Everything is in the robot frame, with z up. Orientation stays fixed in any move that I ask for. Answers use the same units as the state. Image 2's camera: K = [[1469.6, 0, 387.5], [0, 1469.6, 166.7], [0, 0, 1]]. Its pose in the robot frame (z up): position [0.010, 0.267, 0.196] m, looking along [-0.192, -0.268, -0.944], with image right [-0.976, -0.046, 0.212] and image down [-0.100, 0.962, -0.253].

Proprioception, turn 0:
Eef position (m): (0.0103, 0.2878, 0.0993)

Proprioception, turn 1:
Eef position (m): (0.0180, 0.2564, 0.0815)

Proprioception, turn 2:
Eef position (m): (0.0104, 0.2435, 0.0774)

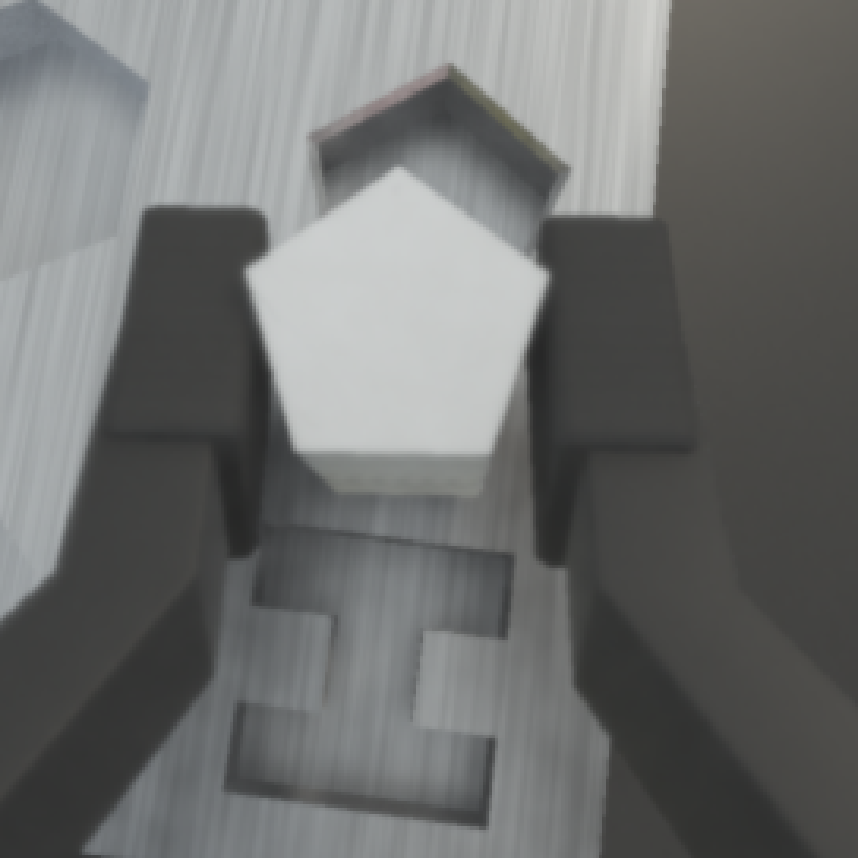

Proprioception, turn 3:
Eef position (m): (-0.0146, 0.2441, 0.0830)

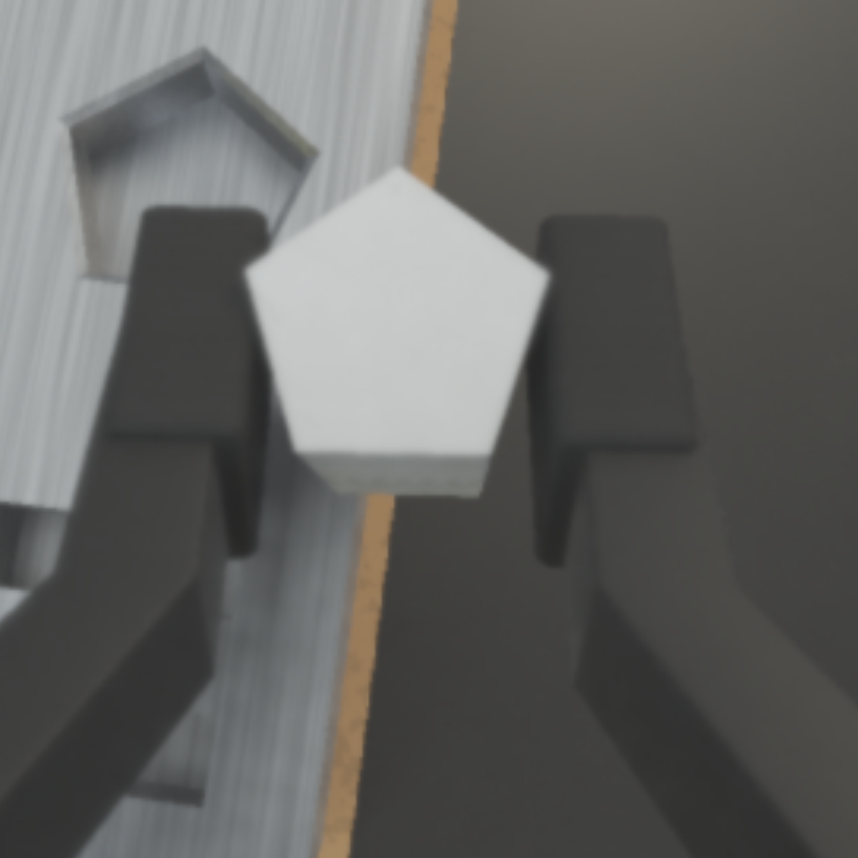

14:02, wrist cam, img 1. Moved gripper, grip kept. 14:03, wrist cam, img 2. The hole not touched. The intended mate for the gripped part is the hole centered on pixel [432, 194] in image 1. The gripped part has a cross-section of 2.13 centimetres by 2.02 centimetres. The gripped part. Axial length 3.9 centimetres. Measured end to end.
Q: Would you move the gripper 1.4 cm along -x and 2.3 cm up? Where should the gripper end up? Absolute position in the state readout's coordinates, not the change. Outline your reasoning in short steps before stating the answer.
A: Now at (-0.0146, 0.2441, 0.0830)
Move by (-0.0140, 0.0000, 0.0230)
x: -0.0146 - 0.0140 = -0.0286
y: 0.2441 + 0.0000 = 0.2441
z: 0.0830 + 0.0230 = 0.1060
Answer: (-0.0286, 0.2441, 0.1060)
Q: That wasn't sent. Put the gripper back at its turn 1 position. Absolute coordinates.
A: (0.0180, 0.2564, 0.0815)
